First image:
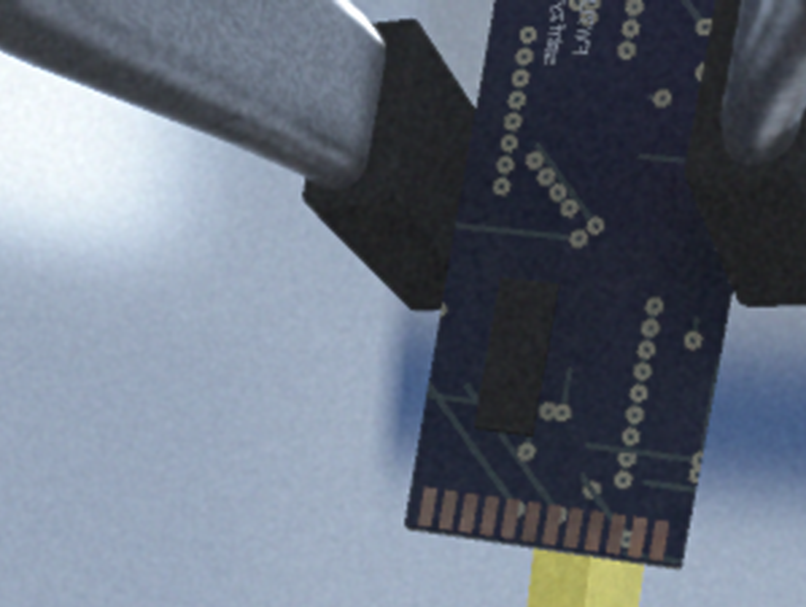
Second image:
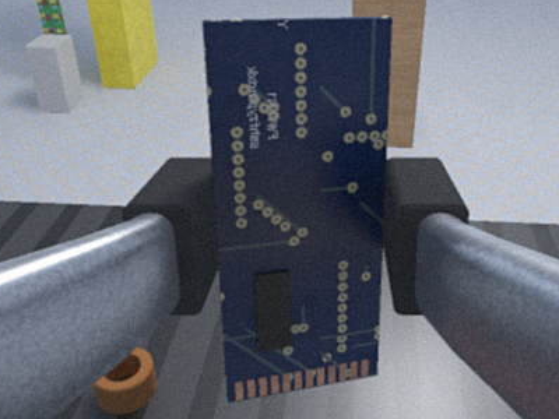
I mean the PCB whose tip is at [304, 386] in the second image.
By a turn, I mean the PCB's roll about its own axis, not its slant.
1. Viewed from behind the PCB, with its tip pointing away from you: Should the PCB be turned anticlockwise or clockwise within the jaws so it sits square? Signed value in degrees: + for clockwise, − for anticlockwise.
16.4

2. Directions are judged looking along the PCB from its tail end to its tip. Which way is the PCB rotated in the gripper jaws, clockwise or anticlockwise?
anticlockwise

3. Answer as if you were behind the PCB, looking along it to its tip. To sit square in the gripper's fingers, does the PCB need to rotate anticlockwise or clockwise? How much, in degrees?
16.4° clockwise
